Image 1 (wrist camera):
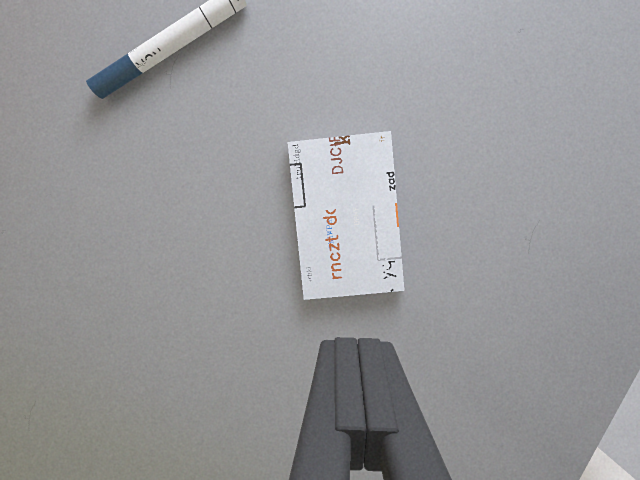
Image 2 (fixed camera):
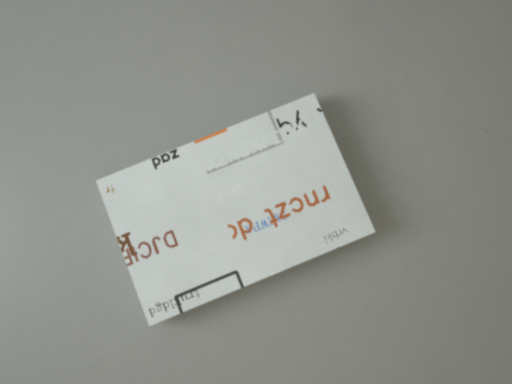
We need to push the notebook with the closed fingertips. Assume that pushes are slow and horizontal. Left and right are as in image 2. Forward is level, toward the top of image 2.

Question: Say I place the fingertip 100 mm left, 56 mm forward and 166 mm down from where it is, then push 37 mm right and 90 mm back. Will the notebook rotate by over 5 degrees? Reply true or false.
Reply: true
